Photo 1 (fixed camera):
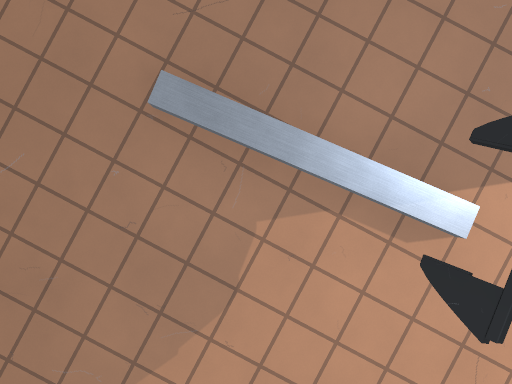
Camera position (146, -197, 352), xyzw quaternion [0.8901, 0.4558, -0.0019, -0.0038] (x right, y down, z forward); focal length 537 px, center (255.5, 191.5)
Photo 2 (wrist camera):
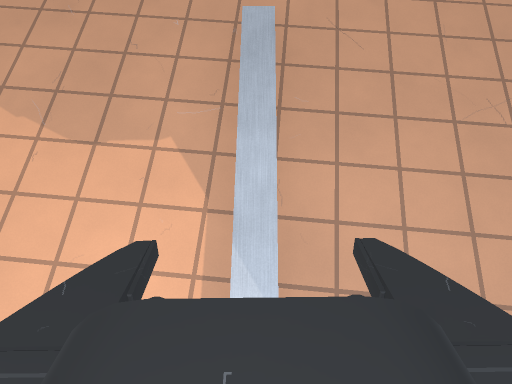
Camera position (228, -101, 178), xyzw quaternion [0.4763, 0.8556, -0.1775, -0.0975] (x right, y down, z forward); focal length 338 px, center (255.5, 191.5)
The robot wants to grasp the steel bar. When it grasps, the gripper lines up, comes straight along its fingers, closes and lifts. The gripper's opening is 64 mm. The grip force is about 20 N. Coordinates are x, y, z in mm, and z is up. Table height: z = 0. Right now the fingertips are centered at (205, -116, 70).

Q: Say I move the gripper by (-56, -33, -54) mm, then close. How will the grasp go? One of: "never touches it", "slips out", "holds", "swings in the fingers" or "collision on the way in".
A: holds

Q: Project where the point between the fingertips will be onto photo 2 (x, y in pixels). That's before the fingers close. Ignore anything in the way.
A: (258, 155)

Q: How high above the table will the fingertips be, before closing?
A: 15 mm

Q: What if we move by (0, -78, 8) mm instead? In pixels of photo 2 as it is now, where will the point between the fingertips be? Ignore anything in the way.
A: (67, 125)

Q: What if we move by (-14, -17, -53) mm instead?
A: (242, 232)

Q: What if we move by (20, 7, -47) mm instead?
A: (246, 320)

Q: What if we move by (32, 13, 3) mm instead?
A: (235, 363)
